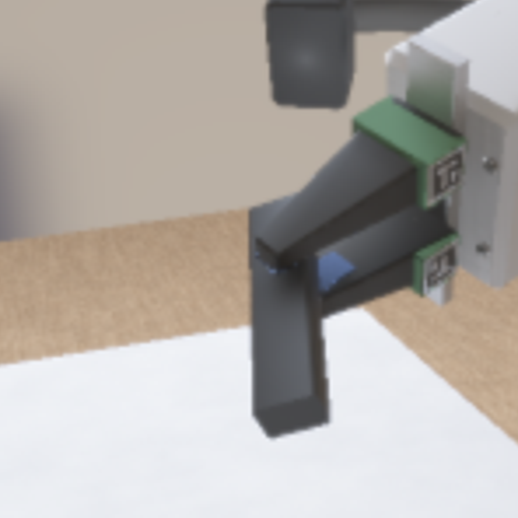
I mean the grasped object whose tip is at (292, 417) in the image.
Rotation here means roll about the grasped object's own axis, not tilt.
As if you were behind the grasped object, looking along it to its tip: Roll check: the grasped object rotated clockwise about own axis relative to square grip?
yes
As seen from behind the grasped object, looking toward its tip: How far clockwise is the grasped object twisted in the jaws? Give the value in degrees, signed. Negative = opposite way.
18
